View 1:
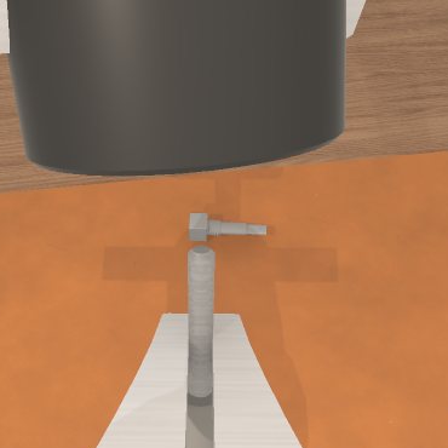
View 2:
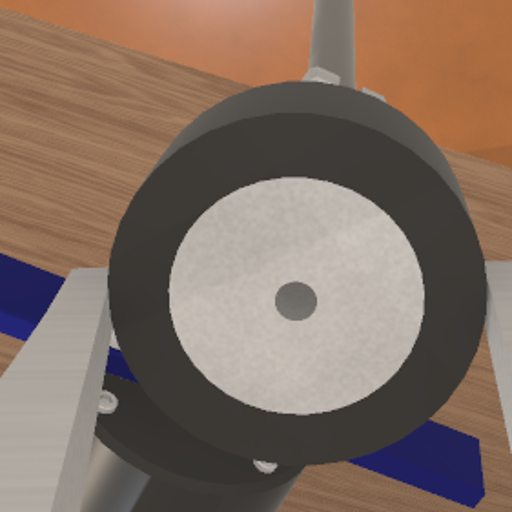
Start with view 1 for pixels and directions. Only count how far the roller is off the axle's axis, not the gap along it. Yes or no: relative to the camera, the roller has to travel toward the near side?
No
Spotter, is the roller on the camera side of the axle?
Yes
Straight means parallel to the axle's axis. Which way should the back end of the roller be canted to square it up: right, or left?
It should be canted right.
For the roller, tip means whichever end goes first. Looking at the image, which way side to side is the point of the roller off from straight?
Right
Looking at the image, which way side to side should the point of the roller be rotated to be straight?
Left
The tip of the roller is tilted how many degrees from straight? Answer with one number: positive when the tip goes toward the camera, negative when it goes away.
+9°
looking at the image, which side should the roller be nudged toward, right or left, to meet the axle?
right
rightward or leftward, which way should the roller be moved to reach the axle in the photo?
rightward
